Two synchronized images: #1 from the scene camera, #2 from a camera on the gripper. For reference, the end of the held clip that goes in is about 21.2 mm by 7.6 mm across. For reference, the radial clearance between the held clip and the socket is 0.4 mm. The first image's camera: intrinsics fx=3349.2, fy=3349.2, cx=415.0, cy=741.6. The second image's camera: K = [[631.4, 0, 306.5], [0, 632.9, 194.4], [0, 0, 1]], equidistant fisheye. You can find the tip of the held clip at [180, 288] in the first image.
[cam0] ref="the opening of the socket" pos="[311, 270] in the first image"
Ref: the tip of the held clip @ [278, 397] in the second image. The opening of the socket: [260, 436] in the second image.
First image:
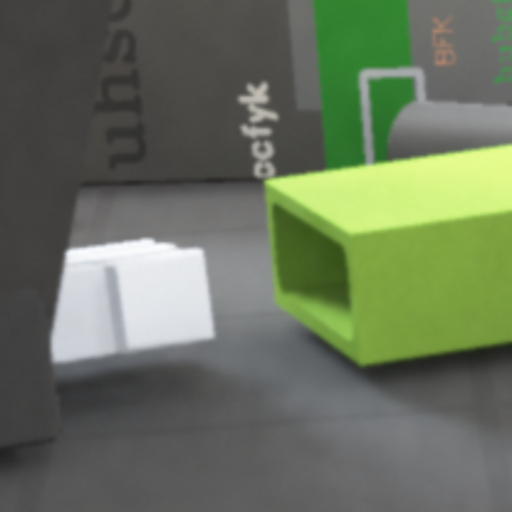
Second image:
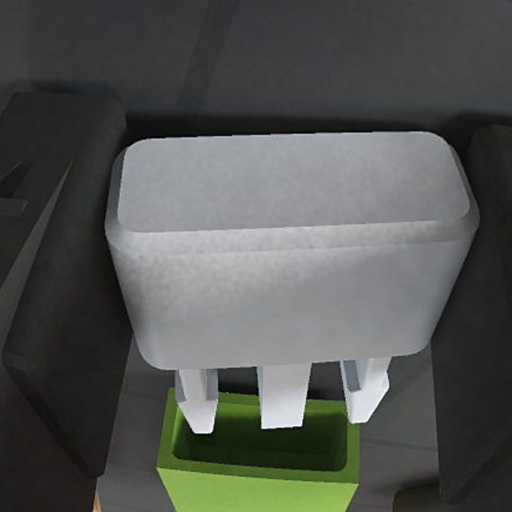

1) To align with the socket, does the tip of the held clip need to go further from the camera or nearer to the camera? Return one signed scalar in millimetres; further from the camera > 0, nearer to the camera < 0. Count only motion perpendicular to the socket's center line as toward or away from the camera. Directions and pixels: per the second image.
-0.3
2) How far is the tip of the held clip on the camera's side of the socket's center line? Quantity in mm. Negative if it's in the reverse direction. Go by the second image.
-0.3
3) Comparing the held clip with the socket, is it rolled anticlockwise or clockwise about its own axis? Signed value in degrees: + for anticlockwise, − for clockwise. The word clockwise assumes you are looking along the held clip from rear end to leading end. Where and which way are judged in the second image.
8.7
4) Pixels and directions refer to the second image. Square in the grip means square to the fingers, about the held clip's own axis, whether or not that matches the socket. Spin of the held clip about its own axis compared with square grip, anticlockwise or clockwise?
anticlockwise
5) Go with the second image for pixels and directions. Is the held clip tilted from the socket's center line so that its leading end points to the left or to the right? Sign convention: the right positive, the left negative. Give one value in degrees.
0.0
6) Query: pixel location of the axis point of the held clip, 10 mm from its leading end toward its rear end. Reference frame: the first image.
[68, 305]
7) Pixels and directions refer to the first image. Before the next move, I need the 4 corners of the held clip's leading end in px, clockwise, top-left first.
[148, 240], [202, 249], [214, 339], [159, 325]
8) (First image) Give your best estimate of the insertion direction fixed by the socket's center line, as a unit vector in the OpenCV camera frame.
[0.94, -0.18, 0.28]
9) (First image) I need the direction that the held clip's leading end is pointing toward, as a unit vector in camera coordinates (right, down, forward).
[0.94, -0.18, 0.28]
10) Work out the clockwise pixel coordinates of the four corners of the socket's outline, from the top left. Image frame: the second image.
[178, 398], [347, 411], [347, 472], [169, 458]
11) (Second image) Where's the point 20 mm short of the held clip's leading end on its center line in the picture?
[285, 298]
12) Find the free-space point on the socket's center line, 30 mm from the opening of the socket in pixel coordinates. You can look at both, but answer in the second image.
[262, 309]
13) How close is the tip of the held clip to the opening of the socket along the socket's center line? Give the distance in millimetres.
11.4 mm
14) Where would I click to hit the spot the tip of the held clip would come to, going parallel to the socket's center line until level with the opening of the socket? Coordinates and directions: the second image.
[275, 434]
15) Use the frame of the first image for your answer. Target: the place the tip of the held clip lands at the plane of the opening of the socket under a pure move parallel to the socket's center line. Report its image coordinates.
[305, 270]
